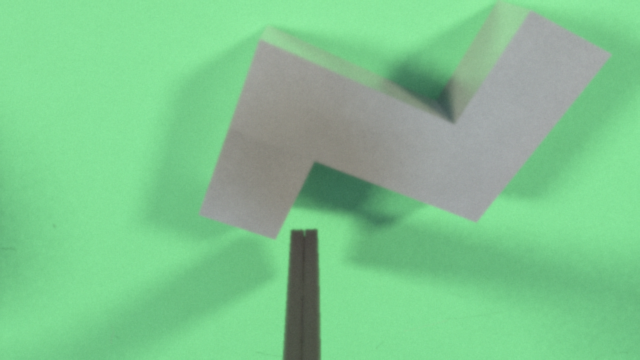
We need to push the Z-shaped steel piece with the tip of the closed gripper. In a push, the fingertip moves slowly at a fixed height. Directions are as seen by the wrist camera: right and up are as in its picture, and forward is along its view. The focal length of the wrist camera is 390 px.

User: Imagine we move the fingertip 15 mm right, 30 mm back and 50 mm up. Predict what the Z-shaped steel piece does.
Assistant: It slides, and turns clockwise by about 40° (seen from above).

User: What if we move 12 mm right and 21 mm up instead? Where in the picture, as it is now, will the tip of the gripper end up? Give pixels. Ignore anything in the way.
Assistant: [345, 186]

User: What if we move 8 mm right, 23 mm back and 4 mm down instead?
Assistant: [333, 286]
